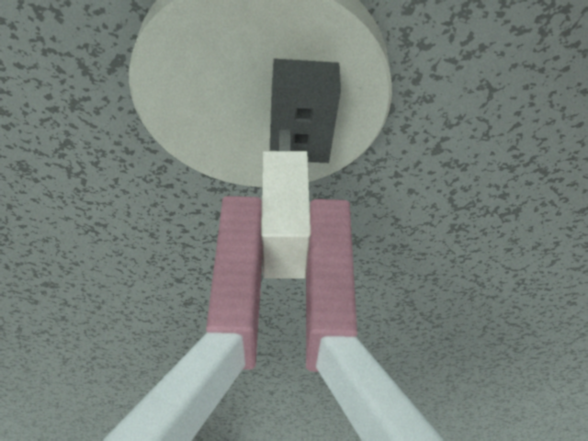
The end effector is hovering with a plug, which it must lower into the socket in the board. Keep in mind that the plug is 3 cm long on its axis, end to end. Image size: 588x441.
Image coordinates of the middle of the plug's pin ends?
(284, 145)
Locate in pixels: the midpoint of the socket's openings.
(302, 128)
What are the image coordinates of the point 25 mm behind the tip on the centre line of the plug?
(285, 237)
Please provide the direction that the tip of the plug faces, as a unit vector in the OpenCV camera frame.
[-0.02, -0.83, 0.56]
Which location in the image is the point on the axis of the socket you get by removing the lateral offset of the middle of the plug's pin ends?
(302, 144)
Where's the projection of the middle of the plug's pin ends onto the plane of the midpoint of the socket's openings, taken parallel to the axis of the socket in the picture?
(284, 129)
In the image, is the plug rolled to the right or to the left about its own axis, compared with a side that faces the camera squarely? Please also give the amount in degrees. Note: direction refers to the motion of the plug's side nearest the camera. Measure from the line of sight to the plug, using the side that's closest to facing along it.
Right, 1 degree
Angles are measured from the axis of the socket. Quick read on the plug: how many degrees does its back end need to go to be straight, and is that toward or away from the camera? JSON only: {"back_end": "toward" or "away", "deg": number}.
{"back_end": "toward", "deg": 3}
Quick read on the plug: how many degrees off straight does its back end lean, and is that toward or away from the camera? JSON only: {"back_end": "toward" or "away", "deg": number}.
{"back_end": "away", "deg": 3}
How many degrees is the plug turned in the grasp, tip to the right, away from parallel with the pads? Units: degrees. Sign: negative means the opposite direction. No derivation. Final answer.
-2
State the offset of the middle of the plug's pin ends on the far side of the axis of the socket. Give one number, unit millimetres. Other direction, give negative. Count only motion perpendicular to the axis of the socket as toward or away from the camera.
+0.7
